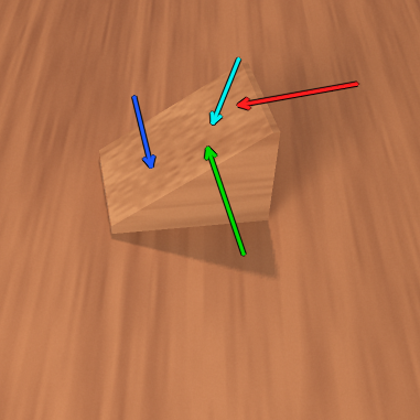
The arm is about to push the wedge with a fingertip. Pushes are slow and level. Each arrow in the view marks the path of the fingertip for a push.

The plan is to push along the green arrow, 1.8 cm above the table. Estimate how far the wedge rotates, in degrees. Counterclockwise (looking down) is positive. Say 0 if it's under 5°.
0
